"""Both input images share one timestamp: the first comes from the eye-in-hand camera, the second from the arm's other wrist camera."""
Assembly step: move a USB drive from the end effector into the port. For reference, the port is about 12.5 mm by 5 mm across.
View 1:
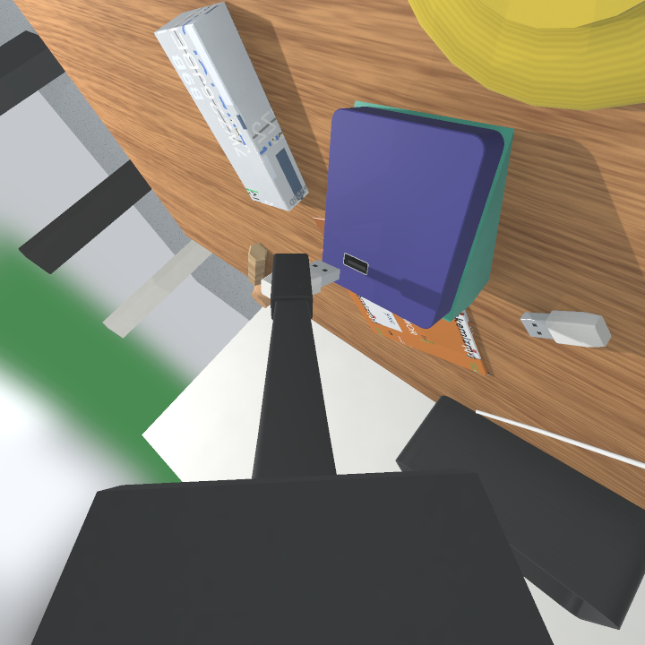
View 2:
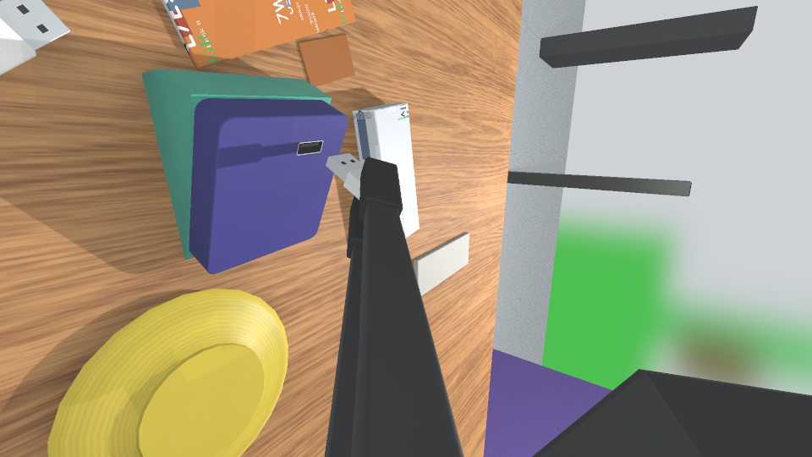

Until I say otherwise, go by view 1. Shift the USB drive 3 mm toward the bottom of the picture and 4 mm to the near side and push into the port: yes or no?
No. Swing the USB drive's back end 2.2 degrees toward the bottom of the picture and 2.7 degrees to the far side, pivoting on its leading end. Then make that move, and guide it straight in.
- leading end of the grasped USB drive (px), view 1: (328, 269)
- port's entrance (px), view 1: (355, 263)
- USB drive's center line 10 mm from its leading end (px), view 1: (312, 276)
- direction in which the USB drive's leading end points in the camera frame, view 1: [0.67, -0.36, 0.65]
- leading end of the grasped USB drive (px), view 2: (337, 159)
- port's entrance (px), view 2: (310, 147)
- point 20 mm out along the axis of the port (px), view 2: (343, 172)
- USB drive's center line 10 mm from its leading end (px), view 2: (353, 172)
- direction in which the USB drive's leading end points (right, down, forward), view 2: [-0.71, -0.61, 0.34]
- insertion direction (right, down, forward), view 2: [-0.74, -0.56, 0.36]
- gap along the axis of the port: 11 mm
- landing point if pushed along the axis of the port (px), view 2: (319, 145)
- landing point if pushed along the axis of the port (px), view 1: (346, 260)
